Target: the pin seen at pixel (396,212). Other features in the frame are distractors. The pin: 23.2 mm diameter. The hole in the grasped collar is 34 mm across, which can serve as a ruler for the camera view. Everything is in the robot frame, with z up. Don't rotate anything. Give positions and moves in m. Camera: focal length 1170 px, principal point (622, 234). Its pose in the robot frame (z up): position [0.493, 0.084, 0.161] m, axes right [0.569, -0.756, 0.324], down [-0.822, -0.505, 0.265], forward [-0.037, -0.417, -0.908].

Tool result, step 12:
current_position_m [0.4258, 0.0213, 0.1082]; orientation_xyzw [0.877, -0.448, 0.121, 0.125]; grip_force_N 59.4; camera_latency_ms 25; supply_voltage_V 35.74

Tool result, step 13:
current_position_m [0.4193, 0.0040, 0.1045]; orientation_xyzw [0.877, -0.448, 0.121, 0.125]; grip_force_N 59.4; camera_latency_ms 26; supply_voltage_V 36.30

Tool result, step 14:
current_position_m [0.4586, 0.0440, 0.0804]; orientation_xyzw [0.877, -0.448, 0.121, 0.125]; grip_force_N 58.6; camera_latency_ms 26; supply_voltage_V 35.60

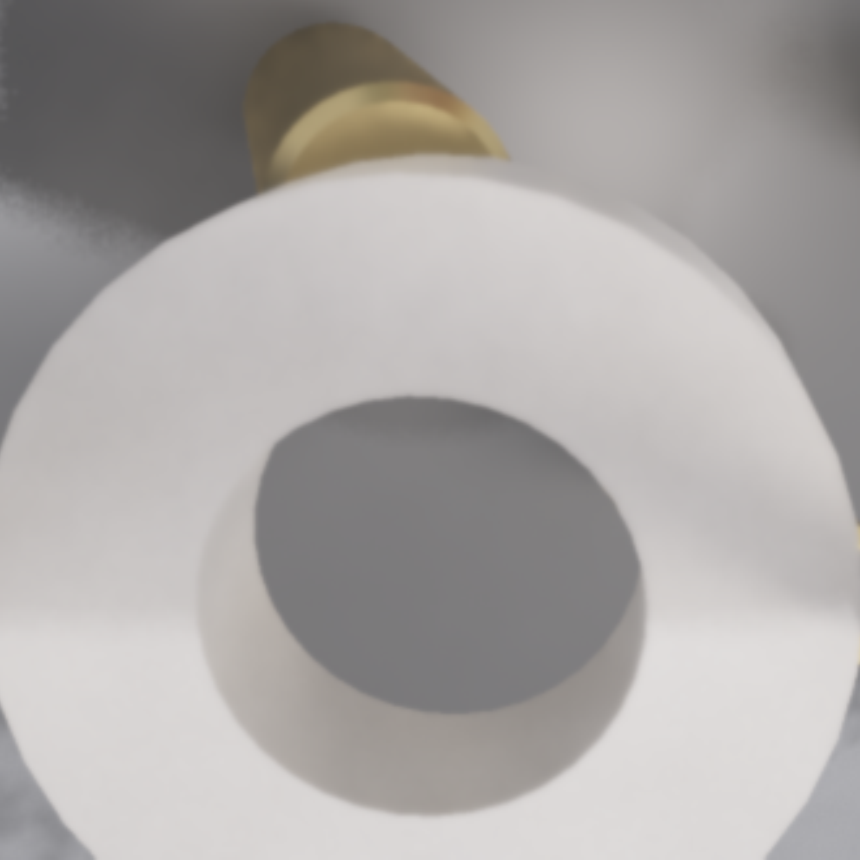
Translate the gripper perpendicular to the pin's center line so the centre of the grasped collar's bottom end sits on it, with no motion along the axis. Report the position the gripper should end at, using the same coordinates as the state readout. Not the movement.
[0.4785, 0.0606, 0.0804]

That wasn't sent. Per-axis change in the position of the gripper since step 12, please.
[0.0328, 0.0227, -0.0278]

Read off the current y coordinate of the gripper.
0.0440

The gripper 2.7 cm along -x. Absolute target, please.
[0.4316, 0.0440, 0.0804]
